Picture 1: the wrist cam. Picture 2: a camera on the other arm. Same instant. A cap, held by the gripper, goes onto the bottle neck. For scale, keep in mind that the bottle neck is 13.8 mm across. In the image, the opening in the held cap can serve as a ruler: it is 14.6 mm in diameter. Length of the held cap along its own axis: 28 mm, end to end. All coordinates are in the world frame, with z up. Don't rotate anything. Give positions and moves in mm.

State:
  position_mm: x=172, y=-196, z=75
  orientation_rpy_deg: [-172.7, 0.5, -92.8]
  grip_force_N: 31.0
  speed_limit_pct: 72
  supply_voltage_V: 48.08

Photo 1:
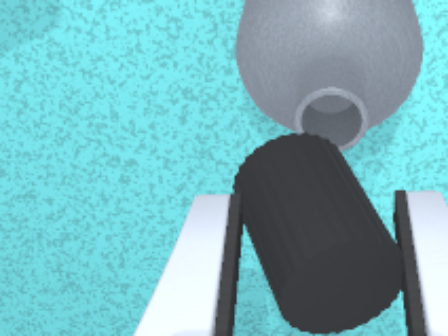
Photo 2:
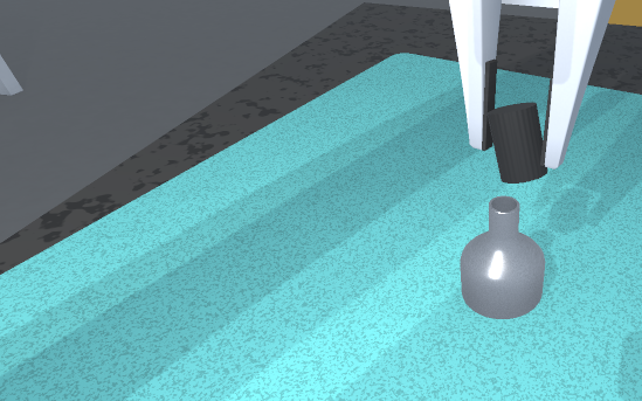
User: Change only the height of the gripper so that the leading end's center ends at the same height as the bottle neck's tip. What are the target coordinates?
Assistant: x=172, y=-196, z=60

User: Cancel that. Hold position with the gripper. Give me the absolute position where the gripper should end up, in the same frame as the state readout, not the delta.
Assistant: x=172, y=-196, z=75
